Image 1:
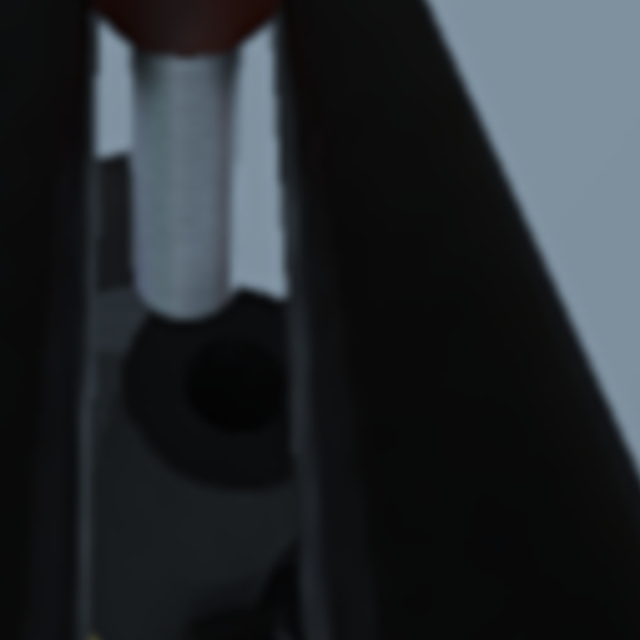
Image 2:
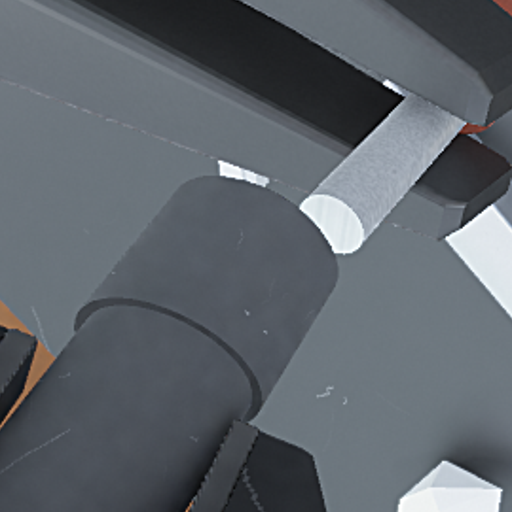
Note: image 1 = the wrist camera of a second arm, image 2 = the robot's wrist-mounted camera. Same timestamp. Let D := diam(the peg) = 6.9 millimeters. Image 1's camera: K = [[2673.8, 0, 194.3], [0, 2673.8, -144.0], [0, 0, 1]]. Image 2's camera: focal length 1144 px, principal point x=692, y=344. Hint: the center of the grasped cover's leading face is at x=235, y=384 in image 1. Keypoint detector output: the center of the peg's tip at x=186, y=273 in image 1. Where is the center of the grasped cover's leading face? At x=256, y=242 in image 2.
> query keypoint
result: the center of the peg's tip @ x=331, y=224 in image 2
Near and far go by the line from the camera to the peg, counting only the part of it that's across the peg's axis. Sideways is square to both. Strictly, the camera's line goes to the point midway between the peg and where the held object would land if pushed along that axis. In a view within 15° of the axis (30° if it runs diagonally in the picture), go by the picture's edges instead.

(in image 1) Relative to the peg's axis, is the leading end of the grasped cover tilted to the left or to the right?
right
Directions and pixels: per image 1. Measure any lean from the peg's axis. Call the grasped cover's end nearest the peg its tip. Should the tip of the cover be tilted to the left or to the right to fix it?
The tip should be tilted to the left.
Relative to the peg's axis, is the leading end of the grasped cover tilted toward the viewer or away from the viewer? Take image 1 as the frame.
toward
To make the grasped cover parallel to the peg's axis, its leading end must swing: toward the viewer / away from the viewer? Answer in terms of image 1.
away
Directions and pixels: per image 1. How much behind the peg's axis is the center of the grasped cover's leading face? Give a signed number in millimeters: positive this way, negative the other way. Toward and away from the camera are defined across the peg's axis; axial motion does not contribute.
-3
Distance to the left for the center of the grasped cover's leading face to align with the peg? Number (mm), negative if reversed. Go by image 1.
3
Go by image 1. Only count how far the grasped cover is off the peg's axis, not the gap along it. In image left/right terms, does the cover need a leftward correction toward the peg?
Yes
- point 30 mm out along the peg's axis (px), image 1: x=186, y=492
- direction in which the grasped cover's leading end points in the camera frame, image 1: [0.15, -0.60, -0.78]
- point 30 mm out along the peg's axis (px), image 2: x=151, y=418
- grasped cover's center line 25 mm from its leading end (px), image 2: x=106, y=456
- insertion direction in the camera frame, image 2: [0.24, -0.60, 0.76]
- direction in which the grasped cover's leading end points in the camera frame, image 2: [0.21, -0.73, 0.65]
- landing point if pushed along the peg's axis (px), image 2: x=310, y=187
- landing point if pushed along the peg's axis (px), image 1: x=237, y=306
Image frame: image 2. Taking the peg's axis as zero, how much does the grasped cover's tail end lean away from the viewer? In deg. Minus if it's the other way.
5
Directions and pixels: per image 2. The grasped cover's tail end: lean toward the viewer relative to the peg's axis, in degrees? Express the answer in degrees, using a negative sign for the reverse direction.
-5
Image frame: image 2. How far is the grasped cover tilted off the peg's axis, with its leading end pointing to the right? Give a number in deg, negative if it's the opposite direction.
-8
